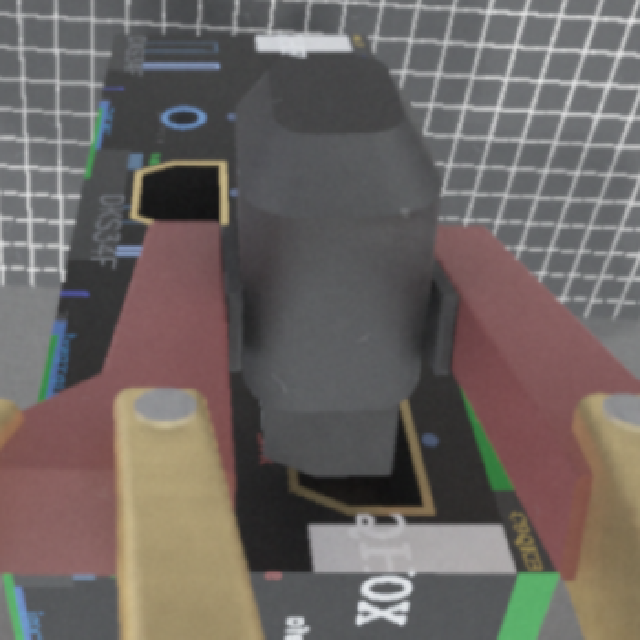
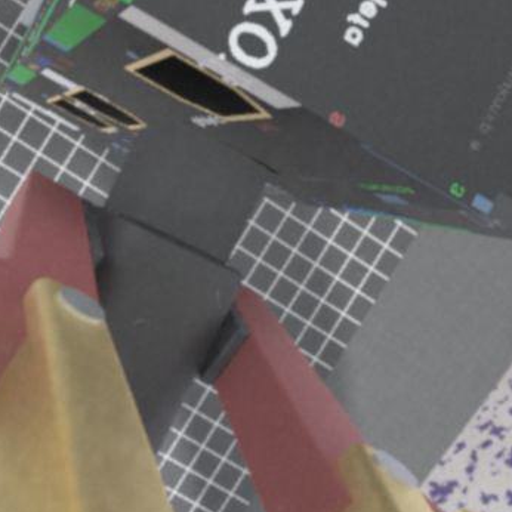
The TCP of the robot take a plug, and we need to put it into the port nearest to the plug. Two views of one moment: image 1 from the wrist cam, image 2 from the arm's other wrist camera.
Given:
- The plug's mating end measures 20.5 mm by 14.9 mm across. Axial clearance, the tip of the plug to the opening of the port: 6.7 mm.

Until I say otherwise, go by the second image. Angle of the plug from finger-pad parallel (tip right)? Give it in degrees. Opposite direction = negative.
-3.1

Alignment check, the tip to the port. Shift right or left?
Left

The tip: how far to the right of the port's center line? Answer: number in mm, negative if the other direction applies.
5.0

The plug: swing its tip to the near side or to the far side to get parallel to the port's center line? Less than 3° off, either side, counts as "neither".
neither

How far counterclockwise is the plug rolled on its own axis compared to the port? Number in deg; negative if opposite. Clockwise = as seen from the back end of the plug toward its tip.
0.0

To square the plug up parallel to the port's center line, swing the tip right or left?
Right

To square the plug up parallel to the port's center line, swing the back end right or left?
Left
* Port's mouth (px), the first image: x=351, y=441
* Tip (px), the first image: x=319, y=413
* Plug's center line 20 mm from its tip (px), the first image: x=324, y=294
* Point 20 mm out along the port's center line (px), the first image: x=366, y=329
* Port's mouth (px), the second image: x=196, y=89
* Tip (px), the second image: x=206, y=146
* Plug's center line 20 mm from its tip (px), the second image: x=145, y=272
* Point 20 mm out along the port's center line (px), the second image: x=131, y=212
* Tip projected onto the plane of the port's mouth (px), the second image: x=228, y=105
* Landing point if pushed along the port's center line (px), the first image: x=316, y=448

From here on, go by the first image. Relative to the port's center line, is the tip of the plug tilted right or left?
Right

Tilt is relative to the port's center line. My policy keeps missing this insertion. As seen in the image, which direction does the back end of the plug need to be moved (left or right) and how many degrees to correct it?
Right, 2.3 degrees

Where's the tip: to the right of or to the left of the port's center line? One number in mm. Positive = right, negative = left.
-4.5

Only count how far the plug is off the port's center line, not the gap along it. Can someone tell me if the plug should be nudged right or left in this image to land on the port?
It should be nudged right.
